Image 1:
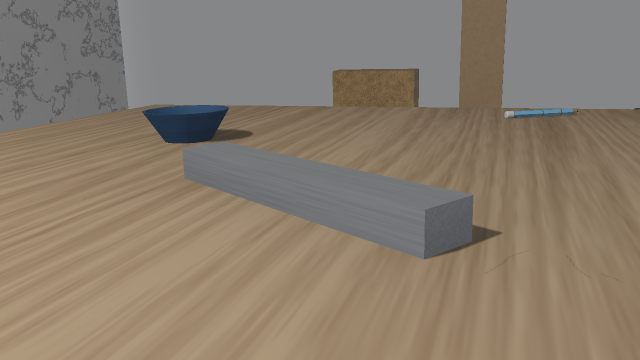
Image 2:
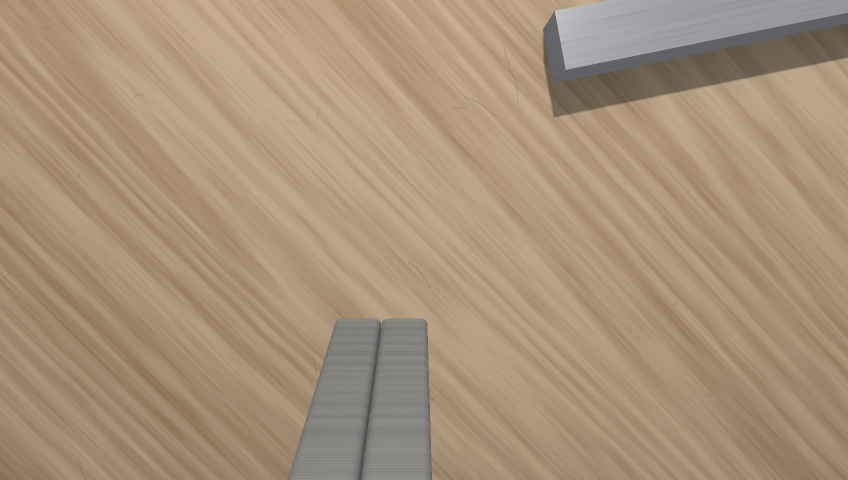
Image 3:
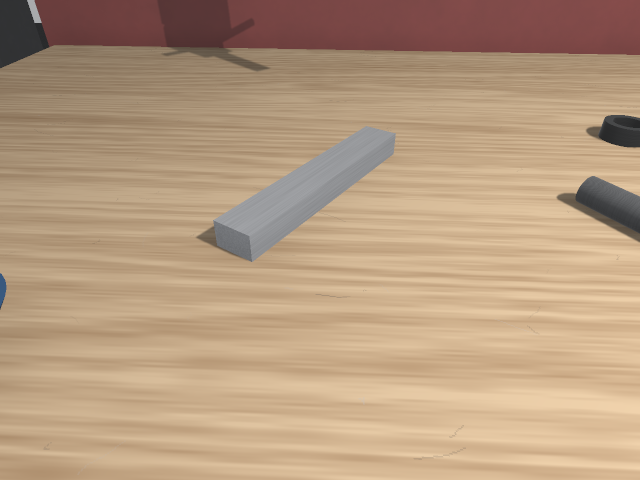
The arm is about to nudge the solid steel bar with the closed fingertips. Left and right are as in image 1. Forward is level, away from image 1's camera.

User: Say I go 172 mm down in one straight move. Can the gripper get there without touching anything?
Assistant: No
